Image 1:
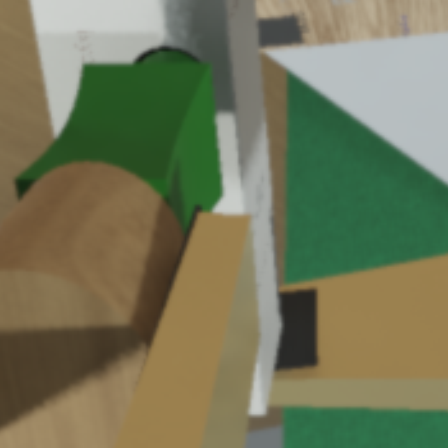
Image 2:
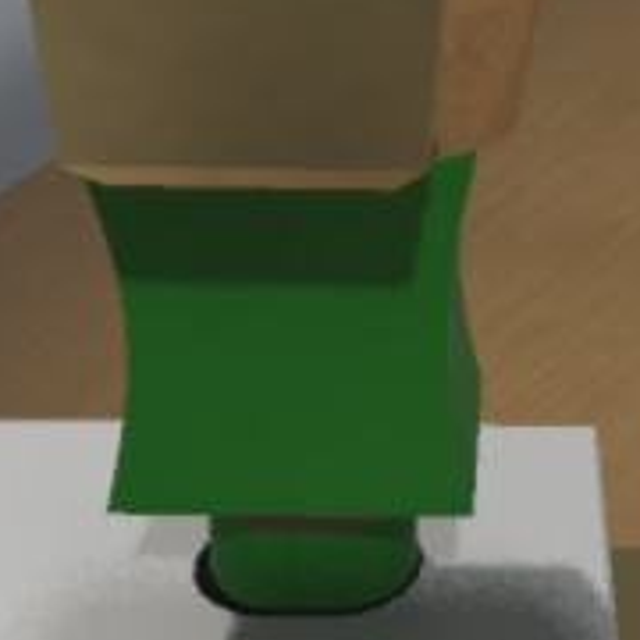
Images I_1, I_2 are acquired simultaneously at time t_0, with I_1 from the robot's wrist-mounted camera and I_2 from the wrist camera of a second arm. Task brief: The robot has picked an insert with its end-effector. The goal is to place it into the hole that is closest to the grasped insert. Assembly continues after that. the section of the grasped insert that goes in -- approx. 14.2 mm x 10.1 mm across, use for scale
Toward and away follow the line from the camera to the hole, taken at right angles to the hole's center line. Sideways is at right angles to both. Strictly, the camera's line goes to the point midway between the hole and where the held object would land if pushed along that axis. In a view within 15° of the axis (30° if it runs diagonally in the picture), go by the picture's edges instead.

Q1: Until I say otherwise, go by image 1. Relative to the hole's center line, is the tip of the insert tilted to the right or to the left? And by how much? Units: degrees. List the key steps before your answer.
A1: Tip at (173, 89)
50 mm back along its center line: (46, 390)
If it were straight, that would be at (46, 390)
The difference has a component of 0.4 px to the left
At about 10.23 px/mm, that's 0.4 / 10.23 = 0.0 mm
Its back end leans asin(0.0 / 50) = 0° that way
Final answer: 0°

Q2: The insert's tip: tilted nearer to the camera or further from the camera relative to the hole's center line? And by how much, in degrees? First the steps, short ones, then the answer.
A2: If it were straight, the insert would be seen about 38° from end-on
It's seen about 38° from end-on
Its back end leans 38 - 38 = 0°
Final answer: 0°

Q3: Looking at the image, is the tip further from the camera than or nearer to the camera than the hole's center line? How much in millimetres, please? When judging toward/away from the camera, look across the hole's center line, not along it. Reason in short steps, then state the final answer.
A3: Image 1: tip at (173, 89), hole at (170, 91)
Image 2: tip at (315, 563), hole at (309, 560)
Let g be the gap along the axis, d the offset away from image 1's camera, and s the offset to the right in image 1
s ≈ 0.3 mm
In image 1 it looks -0.5 mm out along the axis: 0.62 g + 0.78 d = -0.5
In image 2 it looks 0.4 mm across the axis (right is positive): -0.82 d - 0.57 s = 0.4
Solving: g = 0.1 mm, d = -0.7 mm
Final answer: Nearer, 0.7 mm

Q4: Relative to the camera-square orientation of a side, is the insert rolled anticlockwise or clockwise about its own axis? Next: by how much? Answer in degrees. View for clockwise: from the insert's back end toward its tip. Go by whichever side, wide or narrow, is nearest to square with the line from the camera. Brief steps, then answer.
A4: Across its tip, its midline runs from (141, 89) to (205, 89)
Square to the camera, that would run from (142, 78) to (204, 100)
So it's rolled about 24° anticlockwise
Final answer: Anticlockwise, 24°
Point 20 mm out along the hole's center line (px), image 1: (130, 185)
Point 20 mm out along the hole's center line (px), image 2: (299, 298)
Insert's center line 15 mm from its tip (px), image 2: (309, 368)
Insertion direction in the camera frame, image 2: [-0.02, 0.96, 0.27]
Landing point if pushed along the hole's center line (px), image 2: (315, 565)
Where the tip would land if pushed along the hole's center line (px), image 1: (173, 88)

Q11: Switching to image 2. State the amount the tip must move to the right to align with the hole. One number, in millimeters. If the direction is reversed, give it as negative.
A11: -0.4

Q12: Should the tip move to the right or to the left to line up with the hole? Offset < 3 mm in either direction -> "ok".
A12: ok
